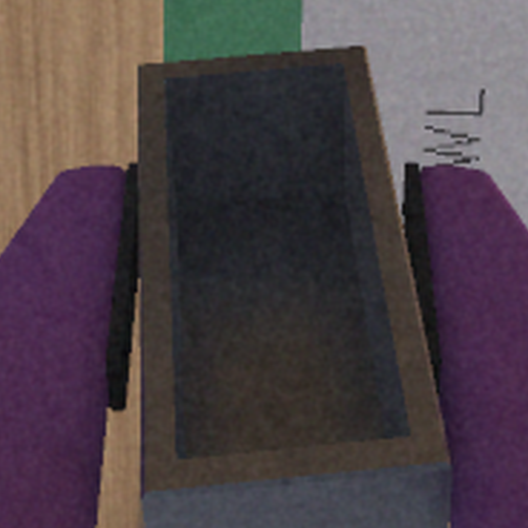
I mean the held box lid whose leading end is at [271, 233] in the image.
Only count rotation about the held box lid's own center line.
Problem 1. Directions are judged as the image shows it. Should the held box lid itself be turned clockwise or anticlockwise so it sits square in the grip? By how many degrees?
Clockwise, 5°

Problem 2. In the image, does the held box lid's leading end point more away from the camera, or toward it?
Toward

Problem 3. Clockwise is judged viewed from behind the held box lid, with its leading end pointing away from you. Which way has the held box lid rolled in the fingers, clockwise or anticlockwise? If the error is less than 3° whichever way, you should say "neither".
Clockwise

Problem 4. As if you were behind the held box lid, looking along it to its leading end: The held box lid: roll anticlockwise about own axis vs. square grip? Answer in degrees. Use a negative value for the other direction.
-5

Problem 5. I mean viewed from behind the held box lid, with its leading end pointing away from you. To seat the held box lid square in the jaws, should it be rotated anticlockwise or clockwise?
Anticlockwise
